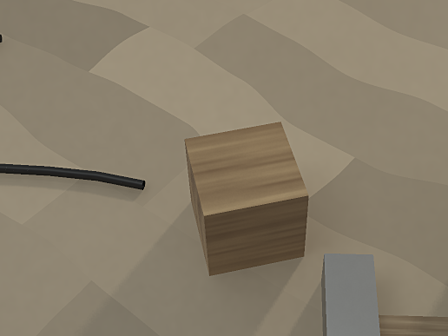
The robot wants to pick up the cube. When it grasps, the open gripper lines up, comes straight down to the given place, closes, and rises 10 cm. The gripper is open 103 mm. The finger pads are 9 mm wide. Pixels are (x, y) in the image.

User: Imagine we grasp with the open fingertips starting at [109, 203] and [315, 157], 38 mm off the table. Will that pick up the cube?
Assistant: Yes.
